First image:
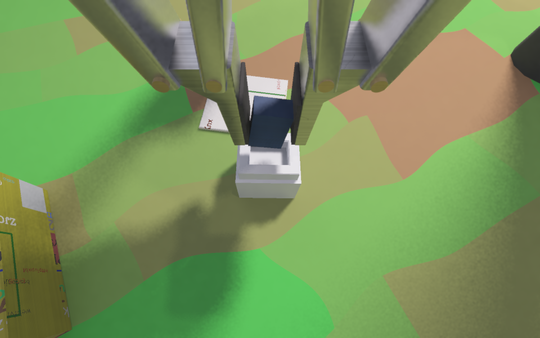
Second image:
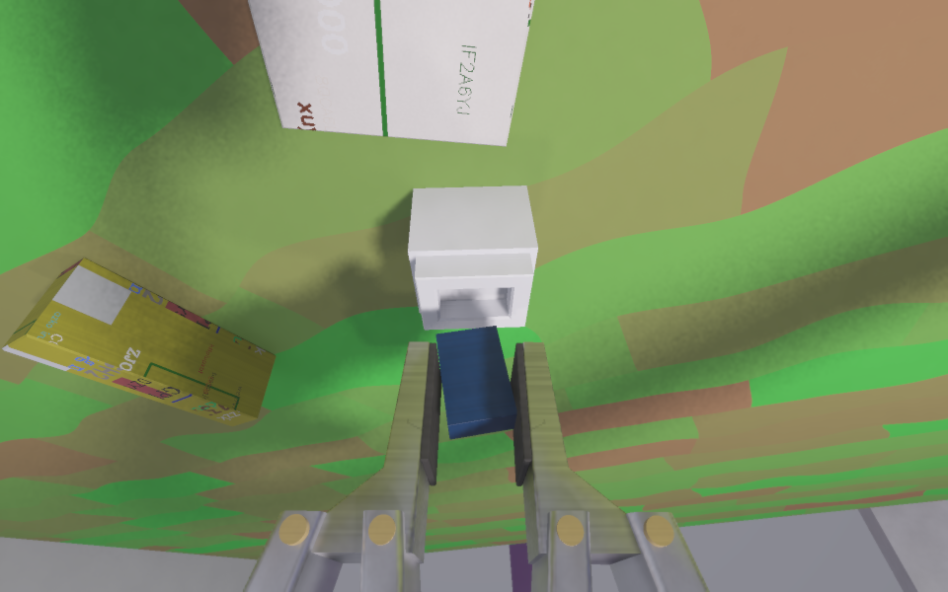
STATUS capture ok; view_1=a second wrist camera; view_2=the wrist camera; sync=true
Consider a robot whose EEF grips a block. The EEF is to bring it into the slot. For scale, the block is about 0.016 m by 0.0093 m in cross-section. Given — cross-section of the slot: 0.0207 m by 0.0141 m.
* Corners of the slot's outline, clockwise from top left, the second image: (436, 291), (512, 288), (508, 318), (440, 320)
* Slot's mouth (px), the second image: (474, 305)
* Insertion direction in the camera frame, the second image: [-0.04, -0.79, 0.61]
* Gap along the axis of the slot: 12 mm
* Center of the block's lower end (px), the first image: (264, 139)

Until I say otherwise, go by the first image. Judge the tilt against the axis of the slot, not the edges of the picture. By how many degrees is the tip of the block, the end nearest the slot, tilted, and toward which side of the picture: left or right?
7° to the left

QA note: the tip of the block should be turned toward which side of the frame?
Right
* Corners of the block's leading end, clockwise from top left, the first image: (248, 129), (280, 132), (280, 148), (247, 146)

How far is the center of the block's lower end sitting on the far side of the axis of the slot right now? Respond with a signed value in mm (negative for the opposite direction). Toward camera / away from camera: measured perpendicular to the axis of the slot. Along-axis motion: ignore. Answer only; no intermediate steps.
1

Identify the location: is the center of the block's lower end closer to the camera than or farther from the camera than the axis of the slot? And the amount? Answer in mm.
Farther, 1 mm
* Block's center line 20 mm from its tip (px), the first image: (271, 114)
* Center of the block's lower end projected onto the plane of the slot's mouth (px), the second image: (465, 303)
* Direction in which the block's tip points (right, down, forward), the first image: [-0.17, 0.40, 0.90]
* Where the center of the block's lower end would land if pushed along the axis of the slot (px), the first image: (264, 150)
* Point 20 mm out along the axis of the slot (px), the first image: (270, 131)
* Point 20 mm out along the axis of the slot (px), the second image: (477, 367)
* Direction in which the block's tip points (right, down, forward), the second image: [-0.17, -0.78, 0.61]
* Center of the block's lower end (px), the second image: (466, 338)
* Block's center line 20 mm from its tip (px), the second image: (479, 409)

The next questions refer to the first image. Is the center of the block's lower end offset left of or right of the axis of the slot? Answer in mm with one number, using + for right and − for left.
-3

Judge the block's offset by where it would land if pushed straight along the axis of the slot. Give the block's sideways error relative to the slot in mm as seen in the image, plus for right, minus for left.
-3 mm
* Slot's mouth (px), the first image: (269, 152)

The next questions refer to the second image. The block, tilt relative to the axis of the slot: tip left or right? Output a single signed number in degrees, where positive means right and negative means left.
-7

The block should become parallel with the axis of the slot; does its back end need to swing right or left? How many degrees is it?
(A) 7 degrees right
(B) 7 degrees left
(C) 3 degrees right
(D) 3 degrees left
B

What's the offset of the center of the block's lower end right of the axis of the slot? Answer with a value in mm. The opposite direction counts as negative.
-3

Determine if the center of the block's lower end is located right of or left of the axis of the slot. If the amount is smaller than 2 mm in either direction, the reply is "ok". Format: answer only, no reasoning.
Left
